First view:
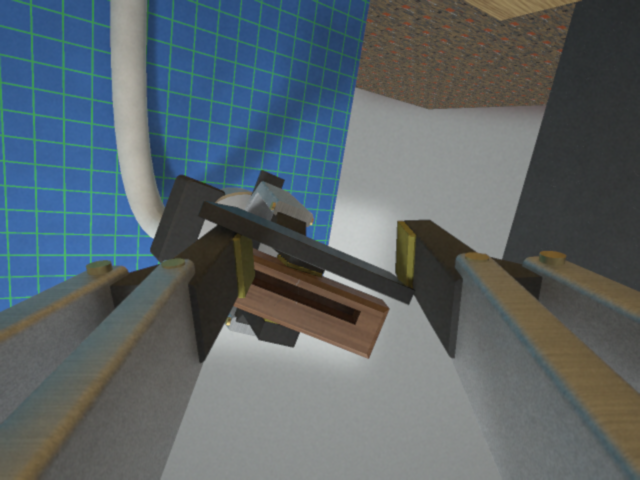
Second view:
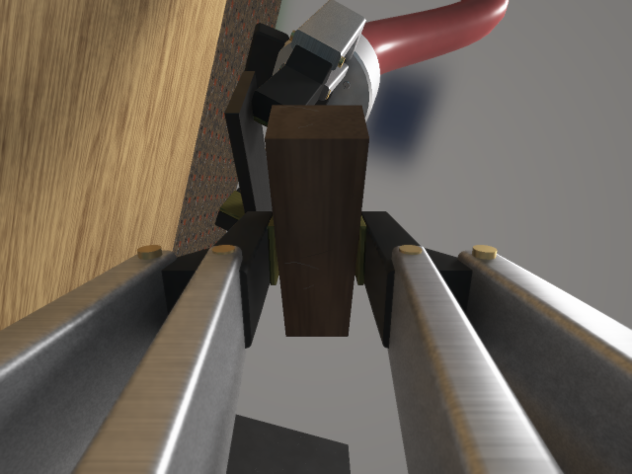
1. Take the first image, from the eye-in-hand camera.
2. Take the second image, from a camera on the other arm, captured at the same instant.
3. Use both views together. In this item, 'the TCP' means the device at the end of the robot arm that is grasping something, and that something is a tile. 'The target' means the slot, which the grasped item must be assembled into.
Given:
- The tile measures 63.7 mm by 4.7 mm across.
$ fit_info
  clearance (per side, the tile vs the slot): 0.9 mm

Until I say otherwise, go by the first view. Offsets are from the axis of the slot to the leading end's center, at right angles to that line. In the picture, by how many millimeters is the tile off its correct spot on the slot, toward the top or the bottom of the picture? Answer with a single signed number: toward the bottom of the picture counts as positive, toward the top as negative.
-19.5 mm
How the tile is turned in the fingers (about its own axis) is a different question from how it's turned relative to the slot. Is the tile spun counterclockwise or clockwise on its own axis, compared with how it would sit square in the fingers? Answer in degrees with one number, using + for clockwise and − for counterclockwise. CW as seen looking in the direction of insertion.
+24.3
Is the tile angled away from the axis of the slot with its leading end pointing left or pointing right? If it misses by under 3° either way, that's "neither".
neither
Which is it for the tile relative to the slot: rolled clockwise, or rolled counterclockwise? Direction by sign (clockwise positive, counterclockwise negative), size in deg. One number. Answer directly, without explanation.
+1.3
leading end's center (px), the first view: (311, 245)
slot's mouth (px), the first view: (286, 289)
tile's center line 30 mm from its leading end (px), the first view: (308, 251)
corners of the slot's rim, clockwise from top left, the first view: (216, 253), (361, 311), (355, 325), (210, 268)
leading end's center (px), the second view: (247, 197)
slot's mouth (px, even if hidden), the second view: (306, 210)
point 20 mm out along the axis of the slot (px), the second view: (307, 178)
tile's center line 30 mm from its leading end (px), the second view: (257, 156)
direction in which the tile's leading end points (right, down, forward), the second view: [0.00, 0.69, -0.73]
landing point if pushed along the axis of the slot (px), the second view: (242, 217)
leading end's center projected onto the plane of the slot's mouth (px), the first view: (312, 243)
